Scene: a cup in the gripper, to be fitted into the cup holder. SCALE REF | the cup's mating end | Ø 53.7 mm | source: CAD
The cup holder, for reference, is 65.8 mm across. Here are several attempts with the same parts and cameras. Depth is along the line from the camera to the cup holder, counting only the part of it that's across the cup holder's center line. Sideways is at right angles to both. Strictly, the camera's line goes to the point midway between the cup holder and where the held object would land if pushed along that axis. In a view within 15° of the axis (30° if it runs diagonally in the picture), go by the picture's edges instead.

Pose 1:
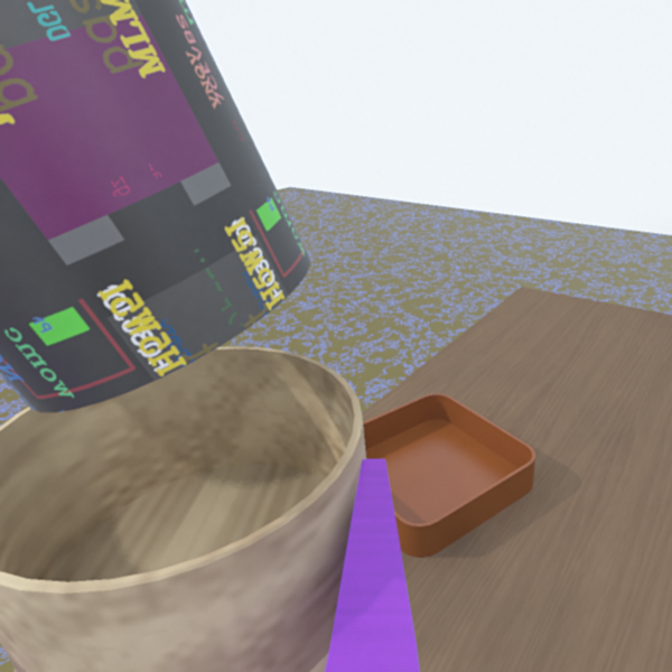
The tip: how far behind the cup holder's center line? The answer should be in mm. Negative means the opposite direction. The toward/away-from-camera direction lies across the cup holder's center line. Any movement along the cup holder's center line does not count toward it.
9.4
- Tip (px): (177, 317)
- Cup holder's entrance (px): (174, 433)
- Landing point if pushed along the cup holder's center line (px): (198, 400)

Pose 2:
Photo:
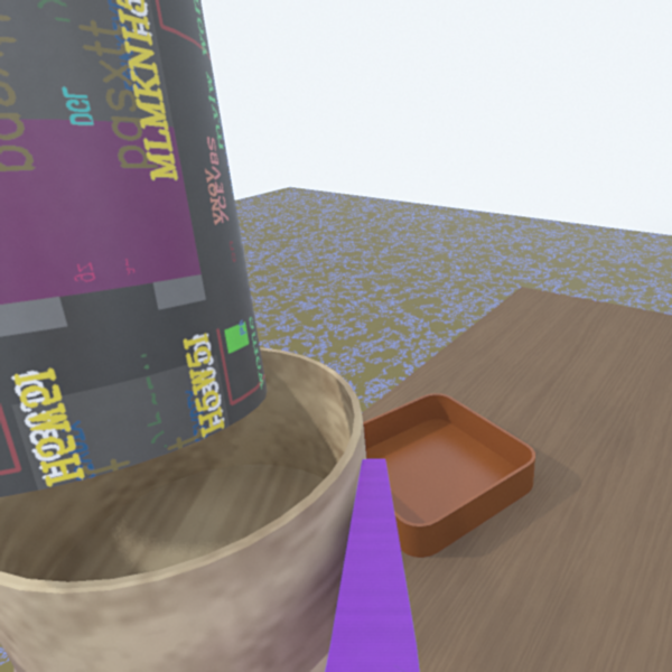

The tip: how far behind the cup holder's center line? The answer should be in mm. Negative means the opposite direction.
-2.2
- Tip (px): (100, 422)
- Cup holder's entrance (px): (174, 433)
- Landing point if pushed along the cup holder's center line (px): (113, 459)

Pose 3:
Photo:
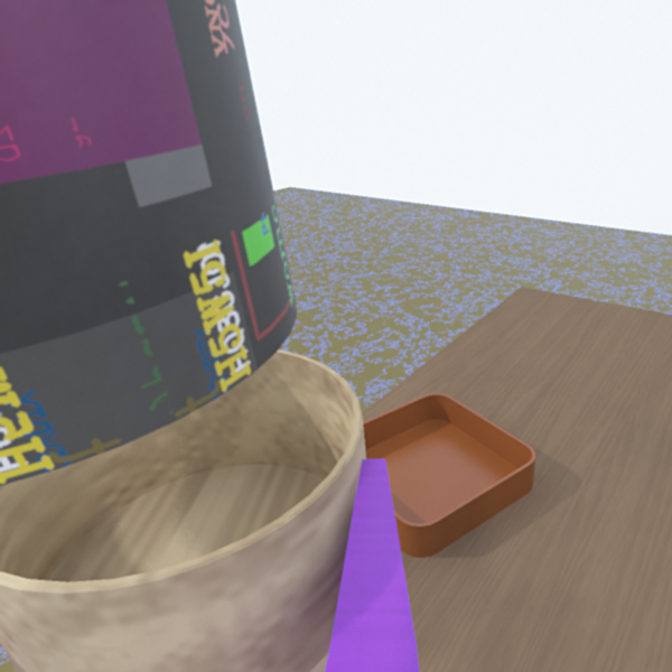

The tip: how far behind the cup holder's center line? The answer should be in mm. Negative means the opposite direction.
-23.6
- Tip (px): (72, 348)
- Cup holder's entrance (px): (174, 433)
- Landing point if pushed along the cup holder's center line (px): (138, 535)

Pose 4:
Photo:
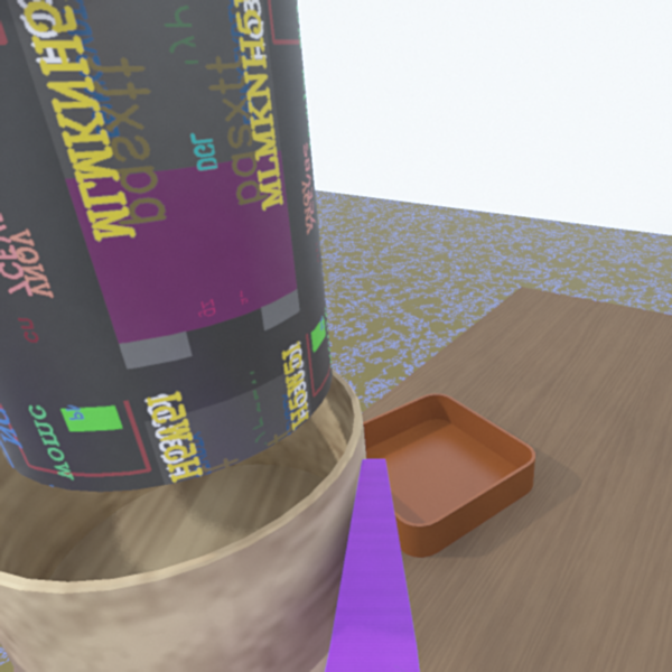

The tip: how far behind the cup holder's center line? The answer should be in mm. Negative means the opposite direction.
0.5
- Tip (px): (181, 388)
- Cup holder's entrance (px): (174, 433)
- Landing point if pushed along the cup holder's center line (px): (191, 426)

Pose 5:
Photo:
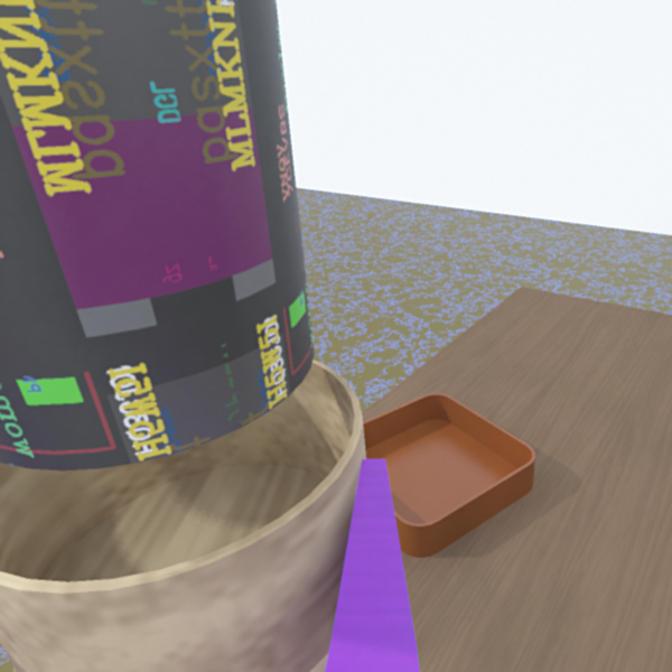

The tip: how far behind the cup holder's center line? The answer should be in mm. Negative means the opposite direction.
0.0
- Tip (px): (156, 367)
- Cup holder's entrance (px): (174, 433)
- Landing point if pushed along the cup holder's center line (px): (174, 433)

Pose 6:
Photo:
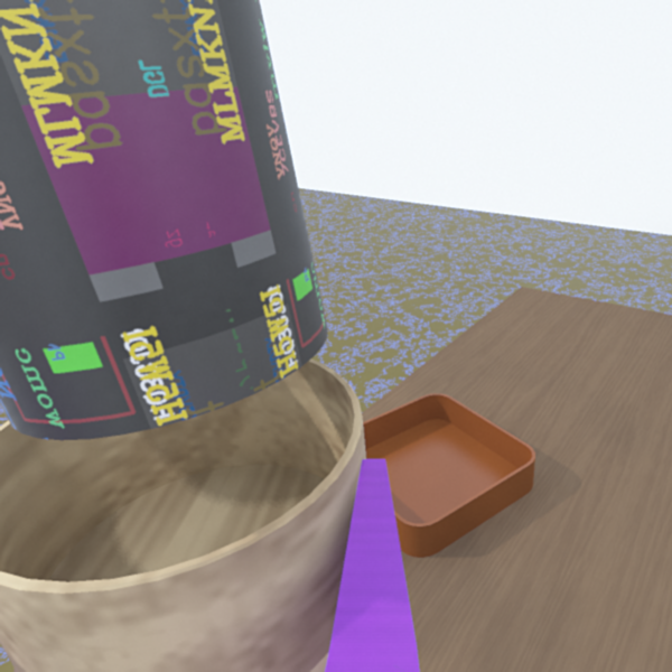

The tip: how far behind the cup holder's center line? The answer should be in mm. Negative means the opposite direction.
4.5
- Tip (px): (182, 359)
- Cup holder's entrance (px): (174, 433)
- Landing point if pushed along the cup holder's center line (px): (196, 414)
